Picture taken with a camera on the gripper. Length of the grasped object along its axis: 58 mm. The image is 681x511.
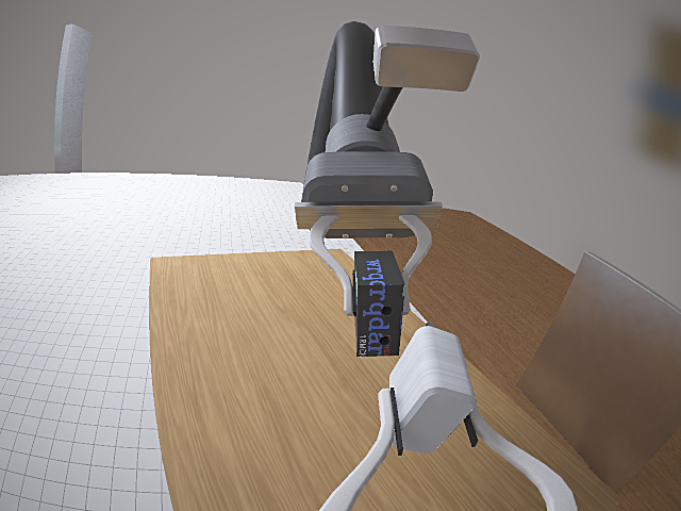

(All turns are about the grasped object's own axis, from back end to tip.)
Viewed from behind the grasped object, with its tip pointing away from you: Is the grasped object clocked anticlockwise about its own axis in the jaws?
no

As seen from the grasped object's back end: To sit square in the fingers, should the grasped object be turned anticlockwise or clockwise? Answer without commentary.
anticlockwise

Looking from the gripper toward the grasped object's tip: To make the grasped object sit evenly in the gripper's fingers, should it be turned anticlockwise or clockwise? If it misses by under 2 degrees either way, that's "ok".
anticlockwise
